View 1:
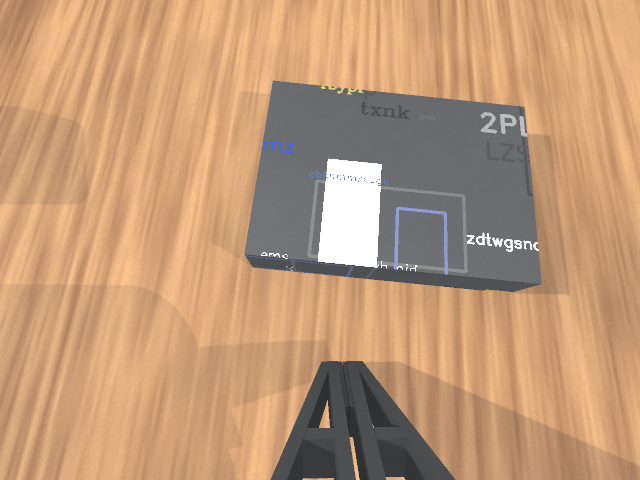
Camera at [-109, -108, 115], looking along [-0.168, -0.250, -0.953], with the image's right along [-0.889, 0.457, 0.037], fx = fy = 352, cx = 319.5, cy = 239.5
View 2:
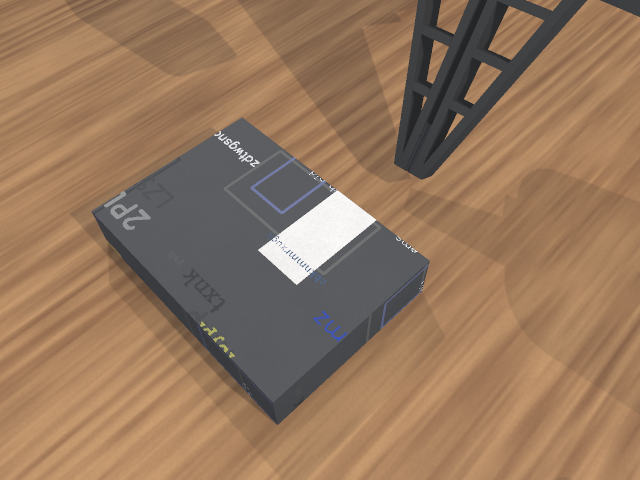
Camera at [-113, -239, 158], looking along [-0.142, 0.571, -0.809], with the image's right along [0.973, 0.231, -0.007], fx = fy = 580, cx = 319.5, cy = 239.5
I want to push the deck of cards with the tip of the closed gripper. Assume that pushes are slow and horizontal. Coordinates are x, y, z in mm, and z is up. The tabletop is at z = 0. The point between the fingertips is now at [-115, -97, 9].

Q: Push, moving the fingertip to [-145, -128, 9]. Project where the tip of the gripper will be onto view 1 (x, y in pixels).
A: [377, 235]

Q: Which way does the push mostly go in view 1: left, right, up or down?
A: up

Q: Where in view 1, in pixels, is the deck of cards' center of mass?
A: [390, 186]

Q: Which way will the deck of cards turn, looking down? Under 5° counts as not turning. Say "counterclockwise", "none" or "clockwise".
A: none

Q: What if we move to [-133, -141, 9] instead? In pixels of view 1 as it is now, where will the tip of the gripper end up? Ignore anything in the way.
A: [326, 217]

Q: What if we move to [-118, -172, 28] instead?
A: [234, 124]

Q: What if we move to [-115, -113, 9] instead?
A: [315, 321]

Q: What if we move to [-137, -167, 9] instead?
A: [301, 149]
